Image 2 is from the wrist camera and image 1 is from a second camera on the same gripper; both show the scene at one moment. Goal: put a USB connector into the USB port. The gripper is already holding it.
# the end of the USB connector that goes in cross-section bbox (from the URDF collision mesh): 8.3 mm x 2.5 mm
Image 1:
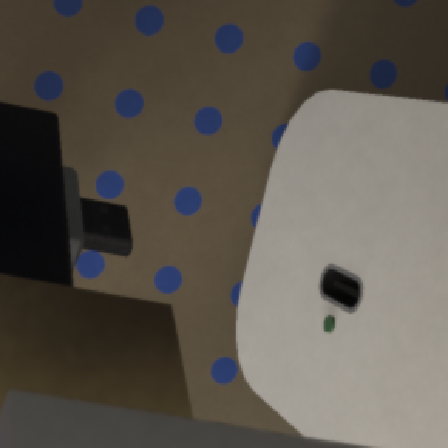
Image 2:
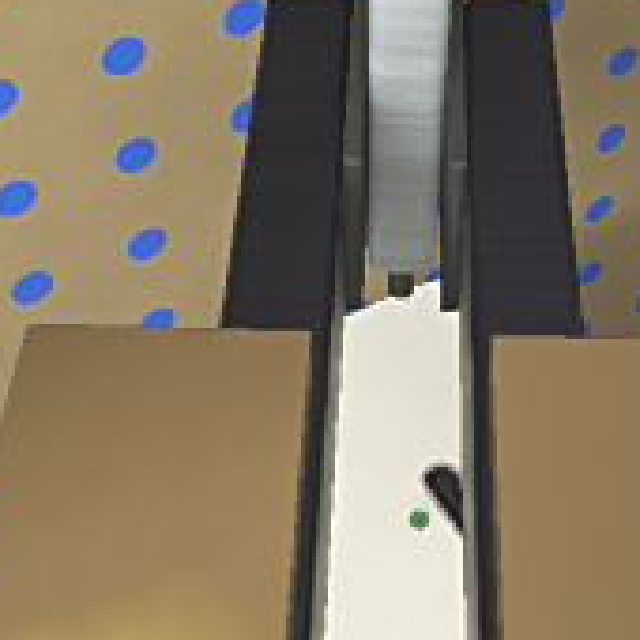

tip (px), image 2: (401, 268)
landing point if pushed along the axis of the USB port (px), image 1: (297, 263)
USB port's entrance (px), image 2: (457, 501)
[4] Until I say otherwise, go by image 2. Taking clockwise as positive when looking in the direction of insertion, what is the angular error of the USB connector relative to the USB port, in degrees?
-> 32°
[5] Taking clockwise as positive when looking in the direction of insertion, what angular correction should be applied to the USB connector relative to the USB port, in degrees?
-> -32°
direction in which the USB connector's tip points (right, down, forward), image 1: [0.97, 0.19, 0.13]
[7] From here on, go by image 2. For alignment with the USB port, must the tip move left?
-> no
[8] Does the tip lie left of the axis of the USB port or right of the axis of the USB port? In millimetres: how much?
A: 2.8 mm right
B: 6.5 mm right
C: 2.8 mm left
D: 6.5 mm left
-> D
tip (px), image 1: (127, 231)
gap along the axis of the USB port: 22.7 mm
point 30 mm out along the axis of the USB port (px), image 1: (92, 241)
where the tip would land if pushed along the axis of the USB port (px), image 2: (397, 416)
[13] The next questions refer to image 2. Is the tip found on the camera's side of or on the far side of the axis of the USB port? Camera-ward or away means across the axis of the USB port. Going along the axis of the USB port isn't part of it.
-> far side
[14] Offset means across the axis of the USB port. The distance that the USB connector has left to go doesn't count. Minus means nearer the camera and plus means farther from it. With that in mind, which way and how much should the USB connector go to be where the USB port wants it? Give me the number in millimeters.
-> -10.0 mm
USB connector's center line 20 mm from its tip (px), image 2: (406, 108)
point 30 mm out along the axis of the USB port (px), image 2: (471, 298)
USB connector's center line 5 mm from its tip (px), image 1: (89, 223)
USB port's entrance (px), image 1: (340, 287)
